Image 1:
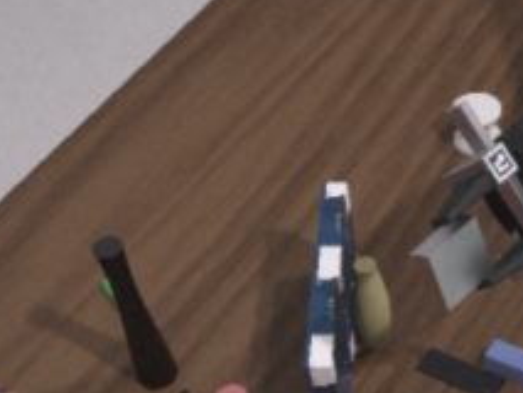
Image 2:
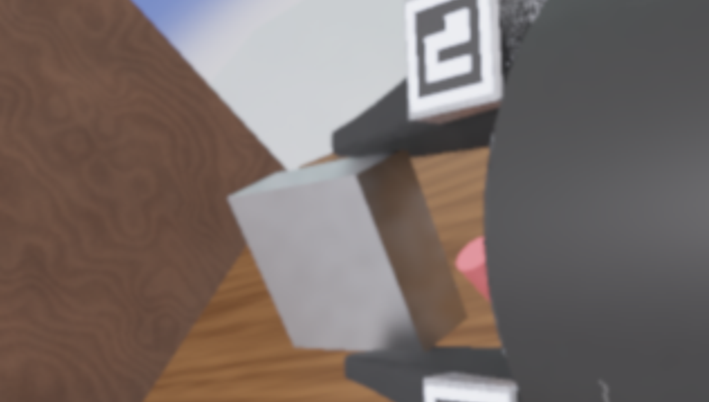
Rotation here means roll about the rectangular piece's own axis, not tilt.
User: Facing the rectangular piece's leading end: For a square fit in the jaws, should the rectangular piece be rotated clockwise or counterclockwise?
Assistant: Counterclockwise

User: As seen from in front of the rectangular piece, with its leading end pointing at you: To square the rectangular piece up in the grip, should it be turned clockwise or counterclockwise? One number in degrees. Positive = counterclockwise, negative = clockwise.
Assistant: 24

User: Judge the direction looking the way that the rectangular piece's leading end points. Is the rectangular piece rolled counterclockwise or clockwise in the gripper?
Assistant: Counterclockwise

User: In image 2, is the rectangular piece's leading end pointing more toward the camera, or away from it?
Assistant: Away

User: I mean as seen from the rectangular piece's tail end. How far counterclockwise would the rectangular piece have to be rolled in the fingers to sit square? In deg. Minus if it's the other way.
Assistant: -24
